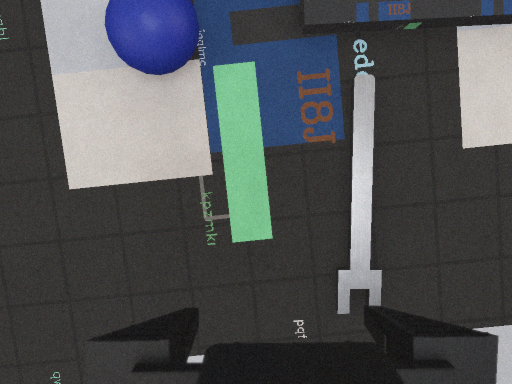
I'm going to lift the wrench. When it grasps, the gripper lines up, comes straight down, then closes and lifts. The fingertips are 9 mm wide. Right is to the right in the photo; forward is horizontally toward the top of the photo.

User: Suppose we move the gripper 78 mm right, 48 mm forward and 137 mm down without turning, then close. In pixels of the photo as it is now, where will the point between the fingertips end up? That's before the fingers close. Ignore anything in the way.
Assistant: [366, 186]

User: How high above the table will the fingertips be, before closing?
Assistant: 5 mm

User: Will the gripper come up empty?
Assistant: No

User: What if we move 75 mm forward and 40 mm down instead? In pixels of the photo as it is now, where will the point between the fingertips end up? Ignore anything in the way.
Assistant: [277, 150]

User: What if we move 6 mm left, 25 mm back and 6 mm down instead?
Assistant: [266, 361]

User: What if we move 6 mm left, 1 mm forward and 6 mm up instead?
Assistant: [268, 319]

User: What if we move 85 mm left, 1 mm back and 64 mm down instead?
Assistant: [138, 273]

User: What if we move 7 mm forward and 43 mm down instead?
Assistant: [276, 272]

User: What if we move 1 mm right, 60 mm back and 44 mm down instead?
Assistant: [277, 382]

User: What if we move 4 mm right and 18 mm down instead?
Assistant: [287, 300]
